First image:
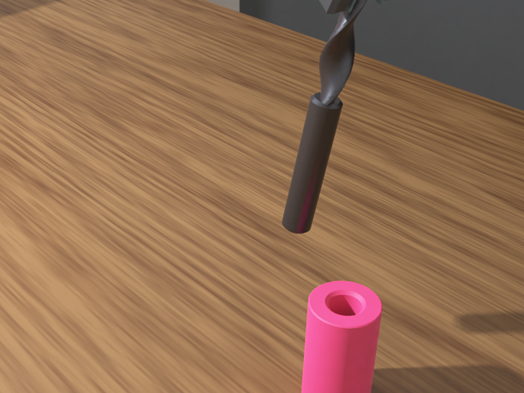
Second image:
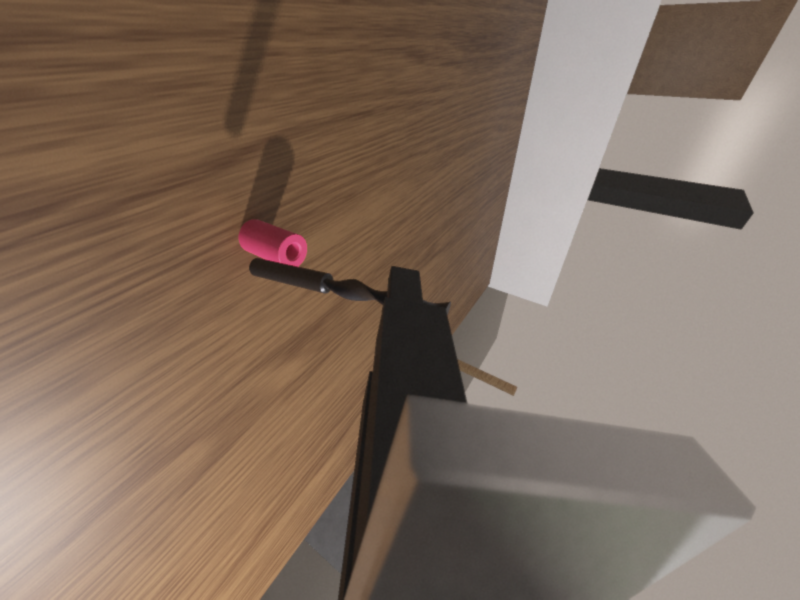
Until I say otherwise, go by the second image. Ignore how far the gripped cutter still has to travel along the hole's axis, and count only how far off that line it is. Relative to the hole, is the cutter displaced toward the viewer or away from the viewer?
Toward the viewer

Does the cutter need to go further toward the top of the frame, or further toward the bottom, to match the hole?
Further toward the top

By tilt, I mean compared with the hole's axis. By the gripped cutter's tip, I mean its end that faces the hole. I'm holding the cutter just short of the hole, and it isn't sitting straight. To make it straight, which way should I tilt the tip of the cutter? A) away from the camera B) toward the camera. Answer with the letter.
A

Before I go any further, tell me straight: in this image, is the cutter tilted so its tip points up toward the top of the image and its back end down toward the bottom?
No

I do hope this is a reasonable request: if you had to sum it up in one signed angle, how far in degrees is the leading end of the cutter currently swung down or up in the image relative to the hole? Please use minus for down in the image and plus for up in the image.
-9°

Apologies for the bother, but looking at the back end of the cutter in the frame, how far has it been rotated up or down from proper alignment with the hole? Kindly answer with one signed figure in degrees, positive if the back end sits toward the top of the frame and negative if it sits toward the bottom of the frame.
+9°
